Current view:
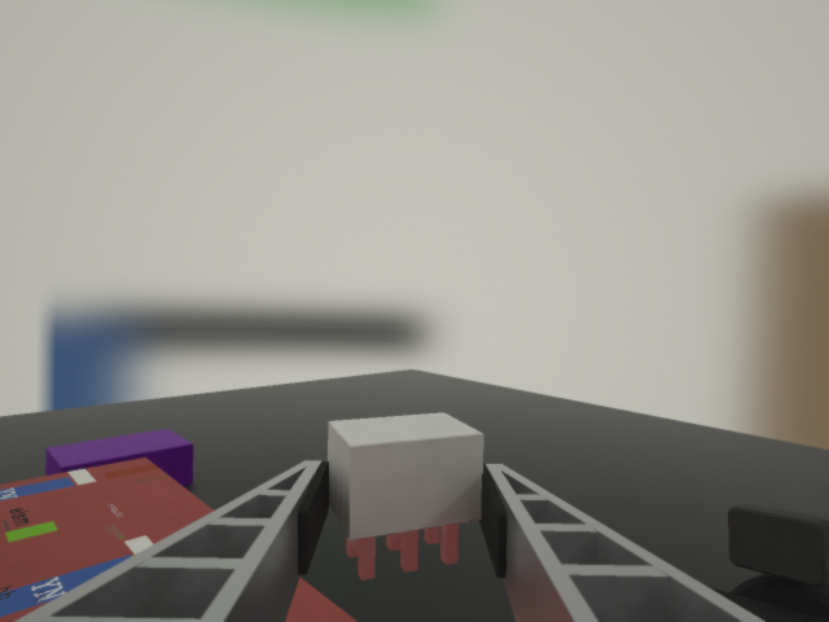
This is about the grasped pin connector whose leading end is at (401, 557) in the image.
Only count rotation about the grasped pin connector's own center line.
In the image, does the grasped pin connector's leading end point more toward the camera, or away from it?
away

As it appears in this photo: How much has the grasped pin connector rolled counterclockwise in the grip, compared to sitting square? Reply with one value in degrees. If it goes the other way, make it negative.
21.0
